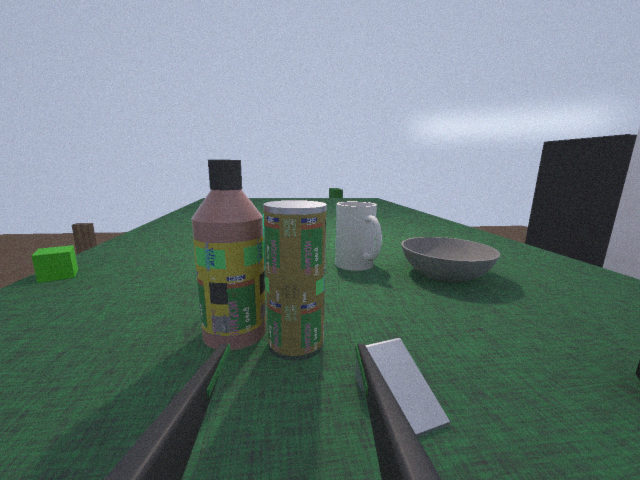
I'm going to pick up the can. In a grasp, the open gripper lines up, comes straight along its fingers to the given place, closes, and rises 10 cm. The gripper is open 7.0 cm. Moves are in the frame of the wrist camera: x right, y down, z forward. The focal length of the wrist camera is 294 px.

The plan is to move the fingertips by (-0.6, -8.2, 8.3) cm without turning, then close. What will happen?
It's held firmly, and lifts cleanly.

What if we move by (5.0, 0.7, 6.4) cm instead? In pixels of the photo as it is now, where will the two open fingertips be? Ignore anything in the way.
(319, 325) and (409, 325)

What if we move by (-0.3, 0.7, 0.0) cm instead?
(225, 358) and (350, 357)

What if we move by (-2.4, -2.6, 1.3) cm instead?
(197, 295) and (313, 295)

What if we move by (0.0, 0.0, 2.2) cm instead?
(241, 333) and (351, 333)
